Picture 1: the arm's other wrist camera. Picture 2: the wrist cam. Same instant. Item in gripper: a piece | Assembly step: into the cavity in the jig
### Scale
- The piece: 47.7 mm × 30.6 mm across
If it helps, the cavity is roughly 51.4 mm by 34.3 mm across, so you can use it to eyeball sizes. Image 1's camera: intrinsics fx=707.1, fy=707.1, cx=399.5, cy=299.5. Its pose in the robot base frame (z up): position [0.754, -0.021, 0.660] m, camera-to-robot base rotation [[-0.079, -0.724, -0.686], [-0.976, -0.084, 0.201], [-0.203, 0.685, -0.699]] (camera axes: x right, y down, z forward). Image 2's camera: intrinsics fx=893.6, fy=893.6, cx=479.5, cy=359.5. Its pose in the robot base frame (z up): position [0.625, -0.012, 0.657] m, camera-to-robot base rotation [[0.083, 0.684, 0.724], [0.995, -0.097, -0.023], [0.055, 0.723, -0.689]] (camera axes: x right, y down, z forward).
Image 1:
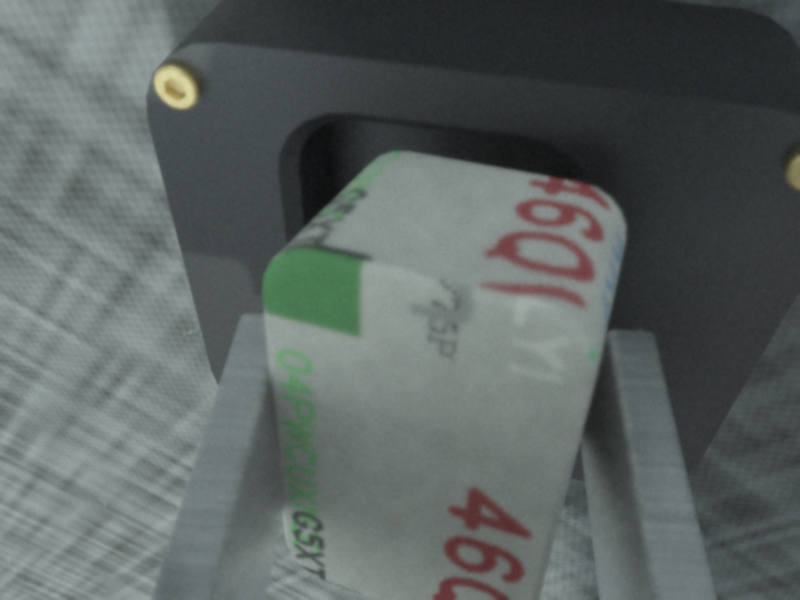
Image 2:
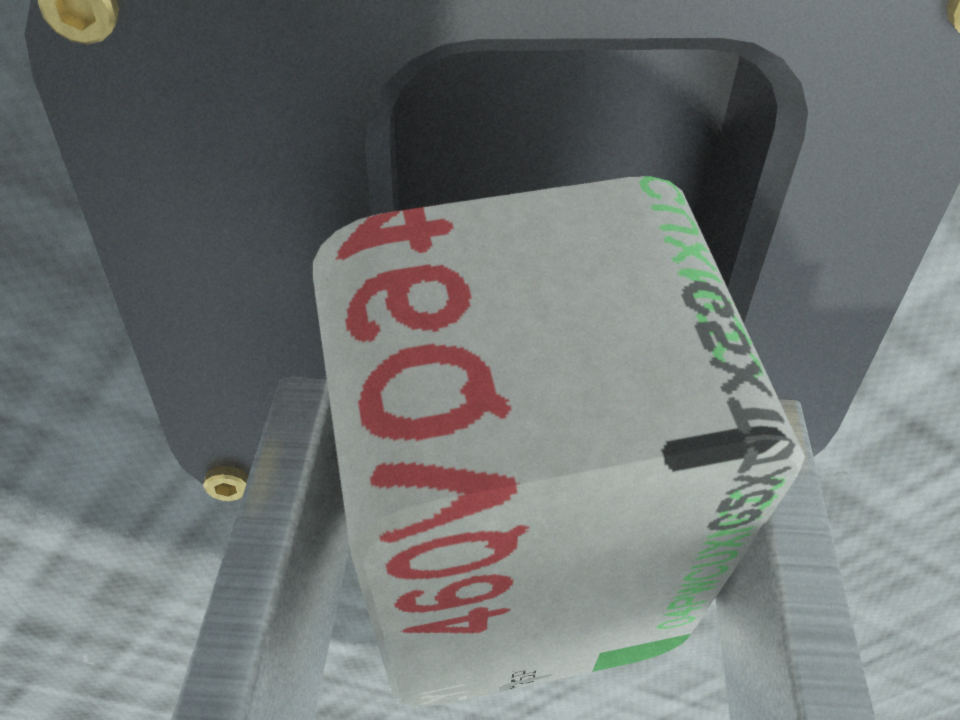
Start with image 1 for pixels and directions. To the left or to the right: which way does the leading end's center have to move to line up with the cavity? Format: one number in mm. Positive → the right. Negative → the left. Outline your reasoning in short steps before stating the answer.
Leading end at [472, 337], cavity at [423, 301]
Gap along the axis ≈ 7.0 mm
Pushed straight in, it lands at [479, 299]
Its miss has a component of 54.2 px to the right
Scale that way ≈ 7.35 px/mm
Offset = 54.2 / 7.35 = 7.4 mm
Answer: -7.4

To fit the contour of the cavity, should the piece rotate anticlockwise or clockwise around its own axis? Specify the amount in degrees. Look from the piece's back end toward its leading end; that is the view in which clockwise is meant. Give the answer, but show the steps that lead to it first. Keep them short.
Across its leading end, its midline runs from [367, 311] to [587, 365]
Matched to the cavity, that would run from [367, 307] to [586, 369]
So it's rolled about 2° anticlockwise
Answer: clockwise, 2°

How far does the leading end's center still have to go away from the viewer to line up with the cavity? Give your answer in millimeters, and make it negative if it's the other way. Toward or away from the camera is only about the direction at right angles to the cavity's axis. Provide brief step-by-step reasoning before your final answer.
Image 1: leading end at [472, 337], cavity at [423, 301]
Image 2: leading end at [497, 364], cavity at [567, 298]
Let g be the gap along the axis, d the offset away from image 1's camera, and s the offset to the right in image 1
s ≈ 7.4 mm
In image 1 it looks 2.9 mm out along the axis: 0.71 g + 0.7 d - 0.04 s = 2.9
In image 2 it looks 5.0 mm out along the axis: 0.69 g - 0.69 d - 0.22 s = 5.0
Solving: g = 7.0 mm, d = -2.6 mm
Answer: 2.6

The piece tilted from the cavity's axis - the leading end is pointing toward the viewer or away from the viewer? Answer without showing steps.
away
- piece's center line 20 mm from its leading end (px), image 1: [422, 444]
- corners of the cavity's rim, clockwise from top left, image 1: [288, 120], [588, 160], [521, 431], [315, 394]
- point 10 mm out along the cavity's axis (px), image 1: [409, 354]
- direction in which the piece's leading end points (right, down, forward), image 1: [0.35, -0.53, 0.78]
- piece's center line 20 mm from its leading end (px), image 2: [548, 556]
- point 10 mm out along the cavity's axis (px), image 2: [581, 370]
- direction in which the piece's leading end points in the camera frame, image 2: [-0.21, -0.81, 0.54]
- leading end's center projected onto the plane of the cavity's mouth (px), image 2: [492, 314]
